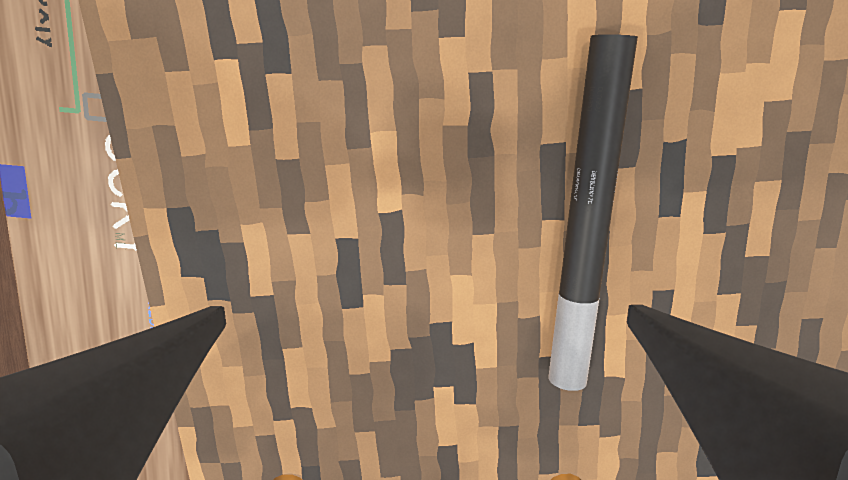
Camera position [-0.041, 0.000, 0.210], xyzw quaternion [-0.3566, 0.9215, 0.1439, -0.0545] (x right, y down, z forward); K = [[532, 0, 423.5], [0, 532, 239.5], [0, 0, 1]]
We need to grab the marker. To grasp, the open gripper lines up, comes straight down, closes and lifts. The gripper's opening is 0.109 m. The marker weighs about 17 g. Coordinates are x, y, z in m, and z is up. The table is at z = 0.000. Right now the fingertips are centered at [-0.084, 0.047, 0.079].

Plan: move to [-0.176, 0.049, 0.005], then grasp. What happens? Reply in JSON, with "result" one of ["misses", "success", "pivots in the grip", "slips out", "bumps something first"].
{"result": "success"}

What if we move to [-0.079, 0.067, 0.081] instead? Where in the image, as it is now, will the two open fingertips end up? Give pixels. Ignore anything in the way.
[164, 359] and [560, 358]

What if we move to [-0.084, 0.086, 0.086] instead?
[132, 421] and [527, 420]
